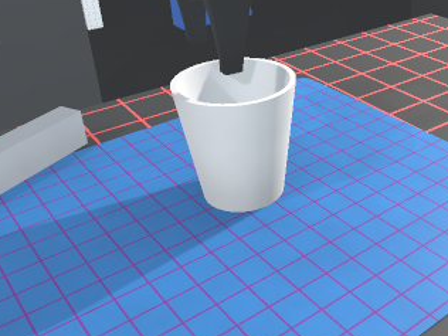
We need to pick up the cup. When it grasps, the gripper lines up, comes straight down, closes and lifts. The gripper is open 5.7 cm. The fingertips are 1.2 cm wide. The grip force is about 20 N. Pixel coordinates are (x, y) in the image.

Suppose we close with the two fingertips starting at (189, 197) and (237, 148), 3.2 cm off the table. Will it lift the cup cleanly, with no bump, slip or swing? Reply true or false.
true
